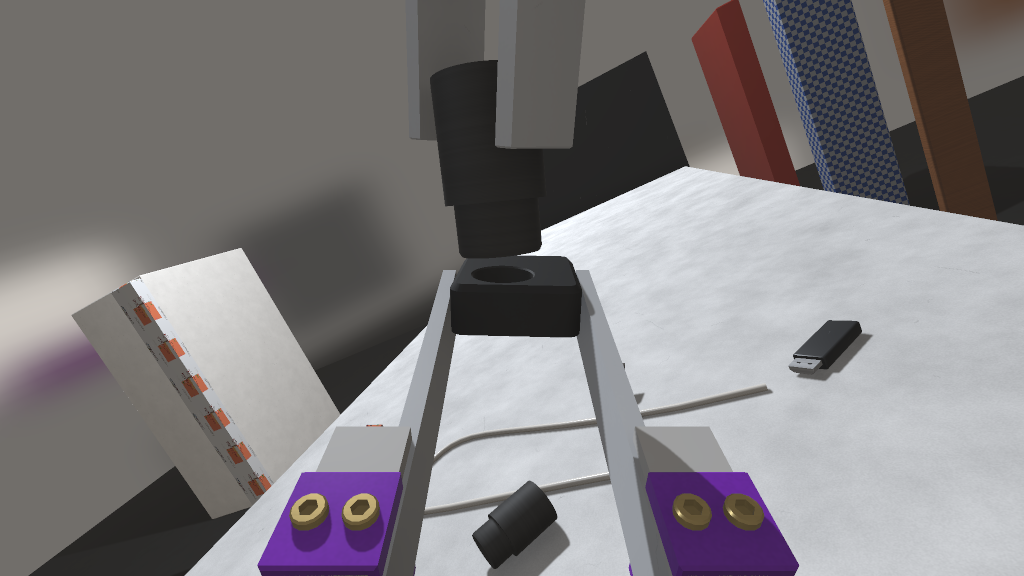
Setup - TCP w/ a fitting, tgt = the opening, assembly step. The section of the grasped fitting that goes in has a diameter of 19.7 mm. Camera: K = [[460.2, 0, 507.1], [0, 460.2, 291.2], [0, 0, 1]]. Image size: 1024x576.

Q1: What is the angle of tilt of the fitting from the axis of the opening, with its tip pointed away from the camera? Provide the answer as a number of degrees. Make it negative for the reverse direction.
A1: -6
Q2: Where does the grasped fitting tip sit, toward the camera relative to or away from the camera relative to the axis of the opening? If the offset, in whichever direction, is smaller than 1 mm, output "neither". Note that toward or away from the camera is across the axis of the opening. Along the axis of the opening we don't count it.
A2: toward
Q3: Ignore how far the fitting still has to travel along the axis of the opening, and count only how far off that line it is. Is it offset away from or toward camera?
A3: Toward
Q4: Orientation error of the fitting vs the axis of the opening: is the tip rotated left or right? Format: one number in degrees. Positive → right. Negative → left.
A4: 6
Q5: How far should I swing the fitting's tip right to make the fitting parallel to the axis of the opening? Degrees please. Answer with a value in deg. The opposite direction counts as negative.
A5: -6
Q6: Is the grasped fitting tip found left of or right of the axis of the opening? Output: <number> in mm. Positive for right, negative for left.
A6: -1
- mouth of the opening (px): (502, 273)
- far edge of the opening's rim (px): (502, 266)
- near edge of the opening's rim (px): (502, 282)
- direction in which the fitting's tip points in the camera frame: [0.10, 0.98, 0.20]
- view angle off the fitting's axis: 84°
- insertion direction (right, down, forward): [-0.01, 0.95, 0.31]
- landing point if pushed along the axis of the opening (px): (500, 314)
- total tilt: 9°
